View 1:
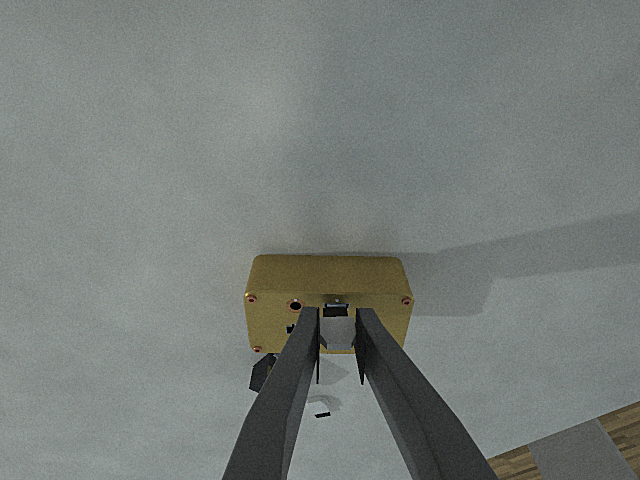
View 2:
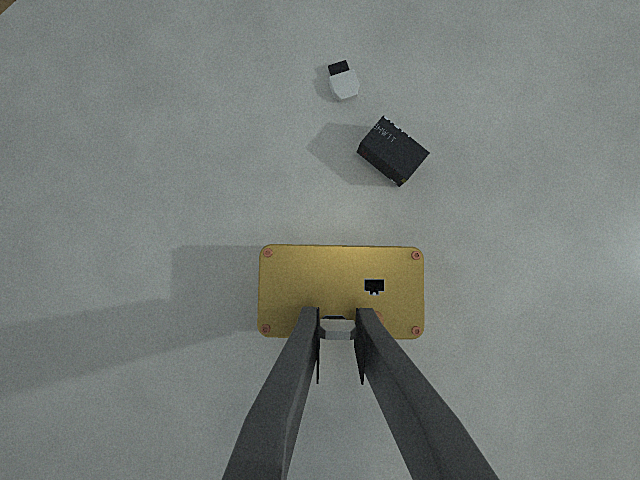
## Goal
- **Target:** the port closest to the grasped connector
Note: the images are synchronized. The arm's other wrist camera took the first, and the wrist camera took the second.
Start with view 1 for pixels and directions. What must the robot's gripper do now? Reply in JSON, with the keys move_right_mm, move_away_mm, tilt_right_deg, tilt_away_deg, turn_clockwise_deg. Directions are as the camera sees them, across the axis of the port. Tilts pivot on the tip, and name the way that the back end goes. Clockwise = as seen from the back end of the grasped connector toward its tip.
{"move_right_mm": 1.3, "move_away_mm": 0.3, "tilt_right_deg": -3, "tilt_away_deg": 4, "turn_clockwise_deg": 0}
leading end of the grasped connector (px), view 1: (334, 310)
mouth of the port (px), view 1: (336, 306)
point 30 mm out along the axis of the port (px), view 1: (339, 348)
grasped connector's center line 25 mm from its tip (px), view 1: (338, 343)
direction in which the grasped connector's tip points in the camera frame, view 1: [-0.05, -0.49, 0.87]
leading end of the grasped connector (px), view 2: (336, 321)
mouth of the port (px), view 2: (333, 320)
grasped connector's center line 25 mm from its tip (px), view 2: (337, 334)
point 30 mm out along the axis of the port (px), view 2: (337, 330)
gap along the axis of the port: 3.1 mm
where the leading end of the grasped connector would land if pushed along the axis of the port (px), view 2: (336, 320)
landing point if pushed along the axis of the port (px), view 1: (334, 306)
